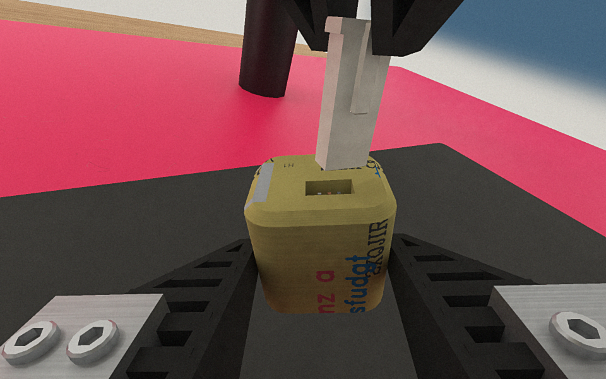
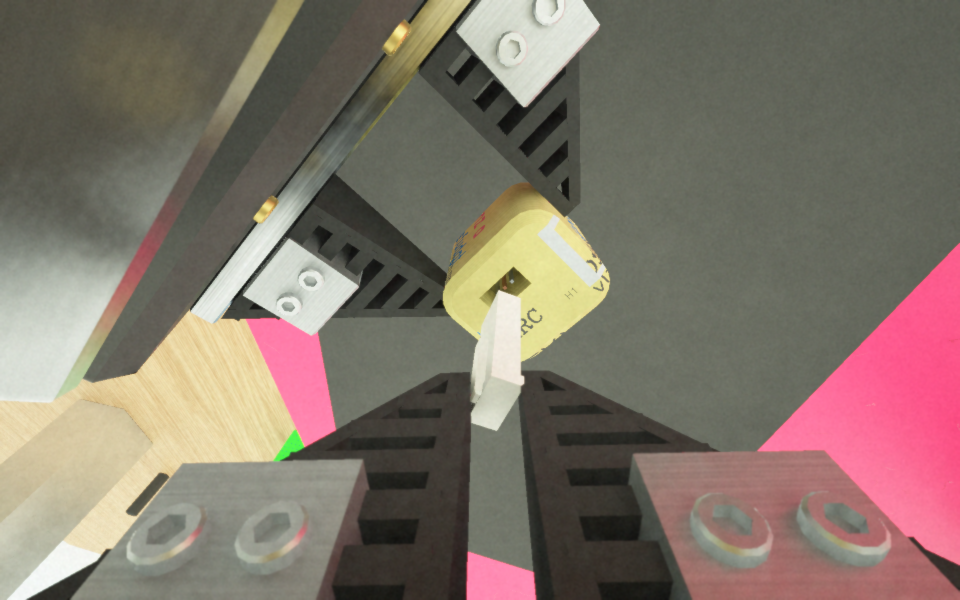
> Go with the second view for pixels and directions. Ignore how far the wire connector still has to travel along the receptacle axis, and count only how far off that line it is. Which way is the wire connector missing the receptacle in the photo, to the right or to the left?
It's missing it to the left.
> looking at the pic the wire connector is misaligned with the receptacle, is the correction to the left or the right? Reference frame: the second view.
to the right
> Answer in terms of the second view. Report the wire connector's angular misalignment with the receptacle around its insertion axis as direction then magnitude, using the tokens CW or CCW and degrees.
CCW 23
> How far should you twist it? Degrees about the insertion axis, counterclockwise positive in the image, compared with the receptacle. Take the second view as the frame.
-23
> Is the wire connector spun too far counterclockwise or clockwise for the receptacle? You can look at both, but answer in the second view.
Counterclockwise
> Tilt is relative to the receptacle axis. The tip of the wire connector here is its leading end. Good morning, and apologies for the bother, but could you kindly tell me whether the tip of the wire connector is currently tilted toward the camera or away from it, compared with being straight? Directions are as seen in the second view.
Toward
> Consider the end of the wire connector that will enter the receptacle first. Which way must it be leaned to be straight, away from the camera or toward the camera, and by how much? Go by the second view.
Away from the camera, 8°
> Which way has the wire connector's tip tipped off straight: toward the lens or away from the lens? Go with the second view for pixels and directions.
Toward the lens, by 8°.
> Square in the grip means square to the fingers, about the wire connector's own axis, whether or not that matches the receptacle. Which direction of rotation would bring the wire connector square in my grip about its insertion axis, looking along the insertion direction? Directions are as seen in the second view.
Counterclockwise
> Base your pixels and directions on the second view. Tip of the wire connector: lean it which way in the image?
Left
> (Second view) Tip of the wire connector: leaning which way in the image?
Right
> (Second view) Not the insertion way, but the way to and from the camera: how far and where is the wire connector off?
2.1 mm too far from the camera
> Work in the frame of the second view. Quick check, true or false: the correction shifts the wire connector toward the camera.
True
